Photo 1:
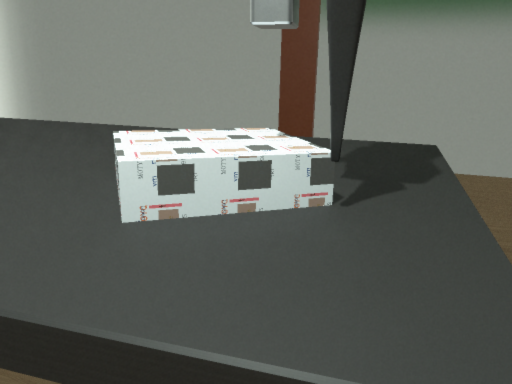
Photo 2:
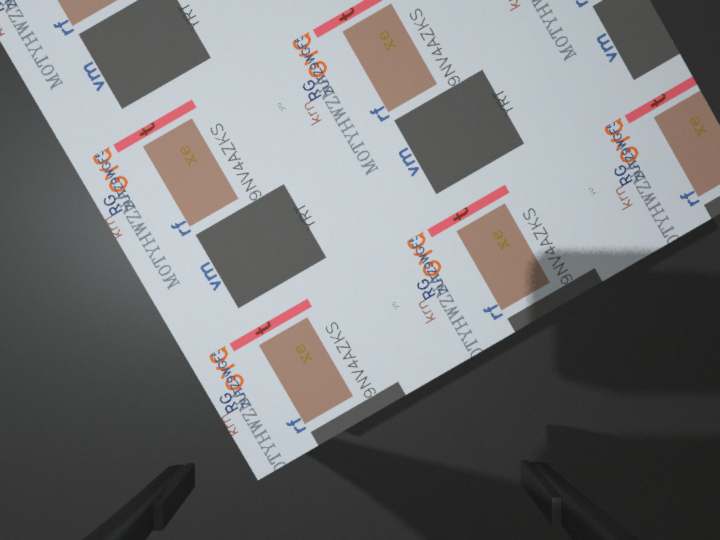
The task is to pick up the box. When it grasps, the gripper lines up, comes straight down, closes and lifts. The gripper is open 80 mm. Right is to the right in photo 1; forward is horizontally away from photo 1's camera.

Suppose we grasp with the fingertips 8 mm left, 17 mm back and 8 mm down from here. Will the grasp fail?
Yes.
